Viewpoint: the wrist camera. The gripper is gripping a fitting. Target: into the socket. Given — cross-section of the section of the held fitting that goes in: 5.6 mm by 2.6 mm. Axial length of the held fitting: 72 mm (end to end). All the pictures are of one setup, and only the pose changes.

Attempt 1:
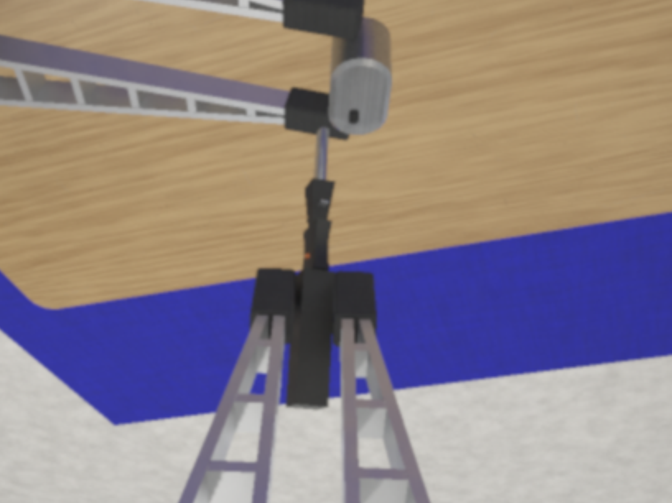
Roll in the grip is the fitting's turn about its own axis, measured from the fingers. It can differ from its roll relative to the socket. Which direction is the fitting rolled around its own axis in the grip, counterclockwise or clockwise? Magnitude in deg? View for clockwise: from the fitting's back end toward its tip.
Clockwise, 15°
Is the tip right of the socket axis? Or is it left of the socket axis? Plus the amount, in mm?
Left, 8 mm
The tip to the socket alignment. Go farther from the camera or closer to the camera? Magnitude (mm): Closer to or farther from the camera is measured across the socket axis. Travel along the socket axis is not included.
0 mm
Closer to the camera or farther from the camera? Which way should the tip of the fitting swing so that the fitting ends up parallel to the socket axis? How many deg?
Farther, 18°
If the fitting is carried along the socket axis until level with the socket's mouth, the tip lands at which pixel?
[323, 116]

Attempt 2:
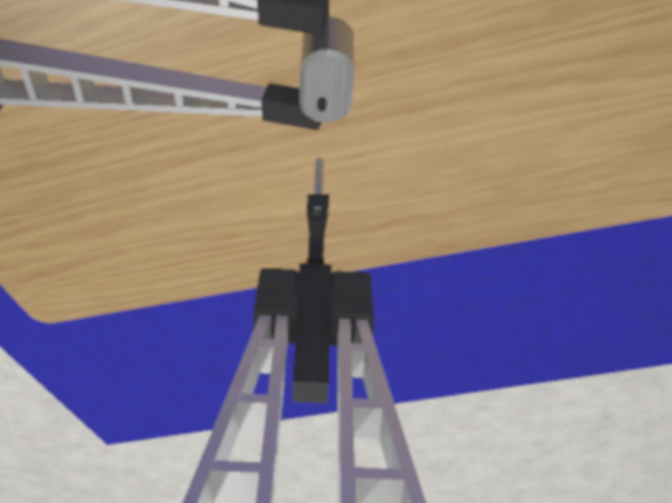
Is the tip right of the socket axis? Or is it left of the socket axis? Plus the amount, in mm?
0 mm
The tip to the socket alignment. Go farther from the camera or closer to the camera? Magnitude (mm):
0 mm
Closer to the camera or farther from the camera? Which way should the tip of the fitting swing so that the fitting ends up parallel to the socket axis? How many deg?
0°
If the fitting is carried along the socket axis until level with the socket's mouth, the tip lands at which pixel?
[321, 104]

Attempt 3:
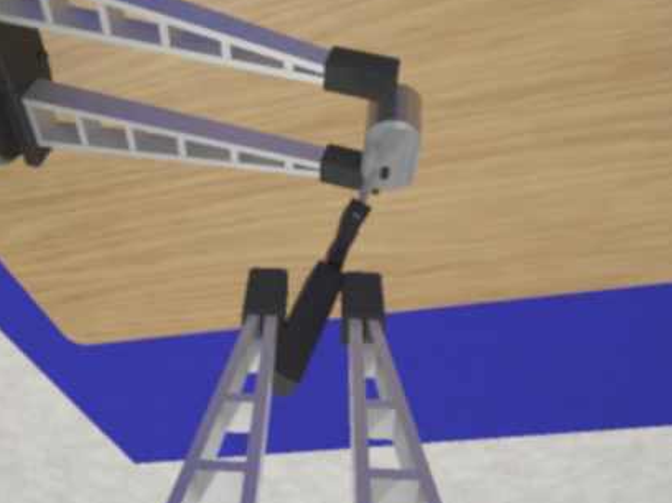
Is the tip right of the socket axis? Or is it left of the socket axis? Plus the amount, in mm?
Left, 3 mm
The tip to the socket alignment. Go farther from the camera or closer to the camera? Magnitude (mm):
Farther, 5 mm
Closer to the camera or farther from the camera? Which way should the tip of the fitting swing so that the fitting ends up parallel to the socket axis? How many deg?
Closer, 1°
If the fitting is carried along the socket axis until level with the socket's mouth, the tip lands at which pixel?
[375, 160]

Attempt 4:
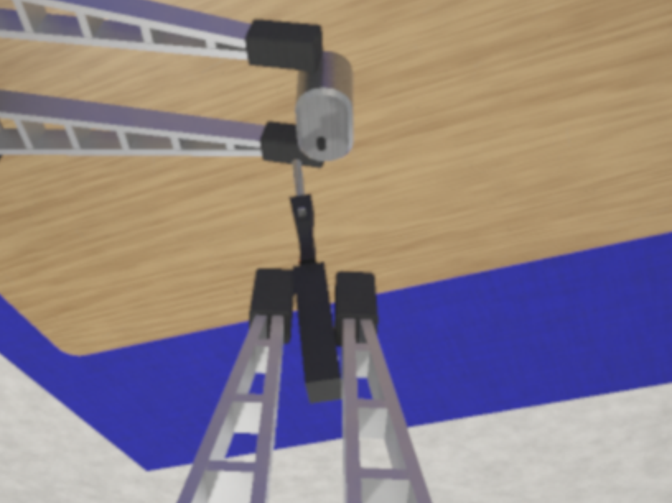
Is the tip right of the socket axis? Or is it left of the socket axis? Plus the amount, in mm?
Left, 7 mm
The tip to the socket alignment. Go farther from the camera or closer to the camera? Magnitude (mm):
Closer, 3 mm
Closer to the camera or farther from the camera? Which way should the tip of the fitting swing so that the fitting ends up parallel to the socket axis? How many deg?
Closer, 1°
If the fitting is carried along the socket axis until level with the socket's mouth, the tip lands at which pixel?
[298, 151]
